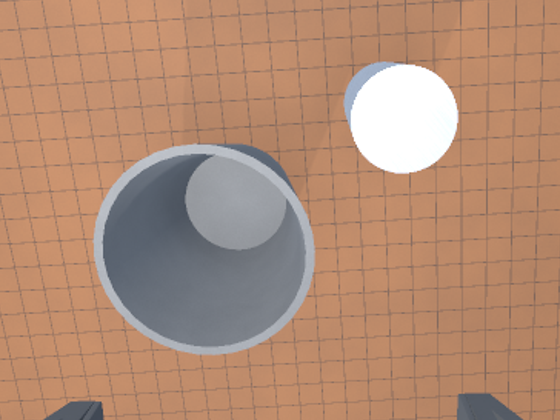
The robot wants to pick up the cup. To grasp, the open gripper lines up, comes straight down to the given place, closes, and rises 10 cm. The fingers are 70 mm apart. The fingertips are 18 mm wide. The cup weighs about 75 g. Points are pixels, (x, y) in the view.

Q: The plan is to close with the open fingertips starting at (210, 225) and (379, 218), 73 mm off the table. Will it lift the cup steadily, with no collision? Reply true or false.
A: true
